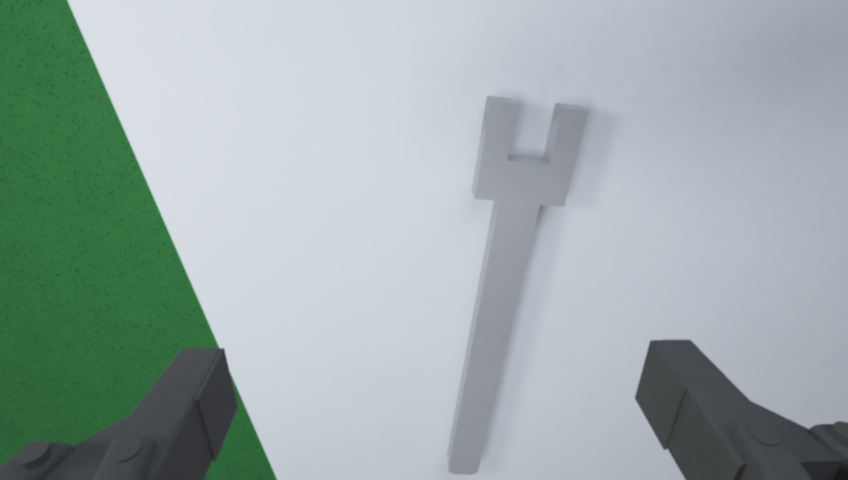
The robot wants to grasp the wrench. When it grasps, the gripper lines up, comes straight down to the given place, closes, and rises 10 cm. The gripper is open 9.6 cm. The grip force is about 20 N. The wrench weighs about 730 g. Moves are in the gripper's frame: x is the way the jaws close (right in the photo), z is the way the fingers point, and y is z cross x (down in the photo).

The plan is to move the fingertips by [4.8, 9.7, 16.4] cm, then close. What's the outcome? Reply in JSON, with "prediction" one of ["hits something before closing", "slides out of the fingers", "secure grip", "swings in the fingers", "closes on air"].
{"prediction": "secure grip"}

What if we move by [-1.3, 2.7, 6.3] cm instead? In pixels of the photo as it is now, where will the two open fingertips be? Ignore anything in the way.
[262, 313] and [519, 309]

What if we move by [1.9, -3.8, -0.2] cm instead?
[290, 234] and [779, 229]

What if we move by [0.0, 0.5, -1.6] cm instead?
[211, 451] and [669, 440]

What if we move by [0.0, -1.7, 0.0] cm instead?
[217, 318] and [657, 311]
